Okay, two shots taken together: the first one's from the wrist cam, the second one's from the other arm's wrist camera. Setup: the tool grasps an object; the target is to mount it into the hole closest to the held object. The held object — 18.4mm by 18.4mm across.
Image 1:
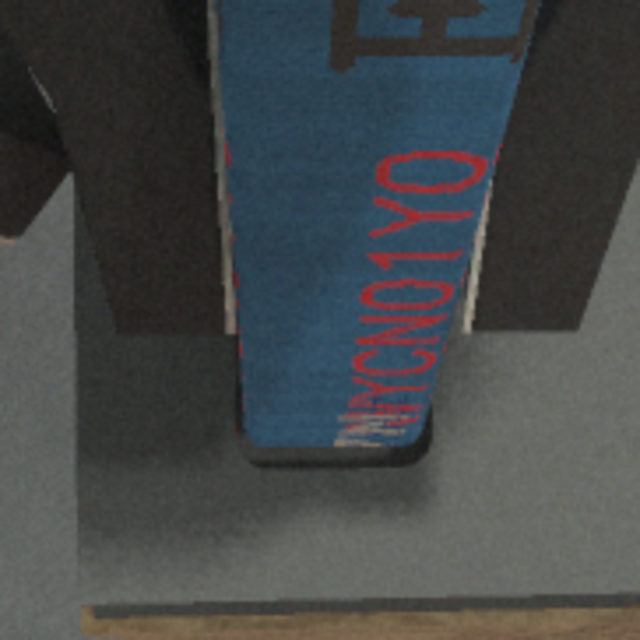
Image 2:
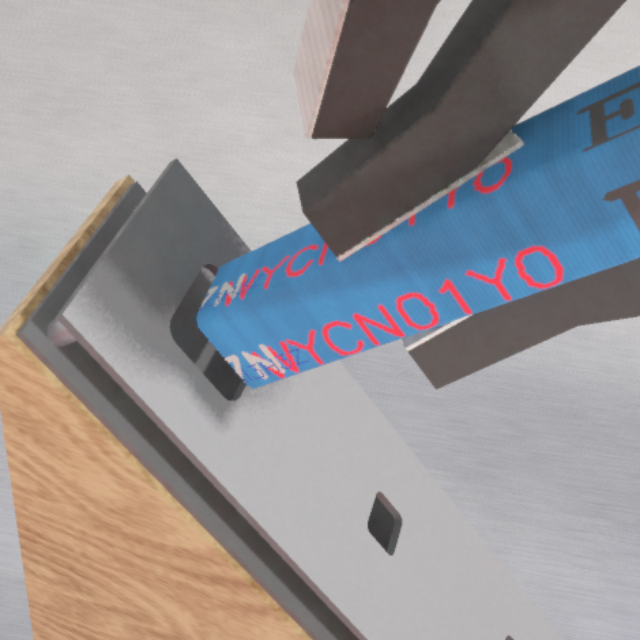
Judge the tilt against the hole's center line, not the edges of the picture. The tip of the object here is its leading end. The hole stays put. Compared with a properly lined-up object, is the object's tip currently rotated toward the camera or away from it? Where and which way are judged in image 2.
The tip is rotated 6.1° toward the camera.
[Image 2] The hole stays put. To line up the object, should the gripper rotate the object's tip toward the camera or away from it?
Rotate the tip 6.1° away from the camera.
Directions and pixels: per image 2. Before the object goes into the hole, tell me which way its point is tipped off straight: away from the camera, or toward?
Toward
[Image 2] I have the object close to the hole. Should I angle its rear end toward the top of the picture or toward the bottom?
Bottom
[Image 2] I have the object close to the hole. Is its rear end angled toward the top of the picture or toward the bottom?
Top
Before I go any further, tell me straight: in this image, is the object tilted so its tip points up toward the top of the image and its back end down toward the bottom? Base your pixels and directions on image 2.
No
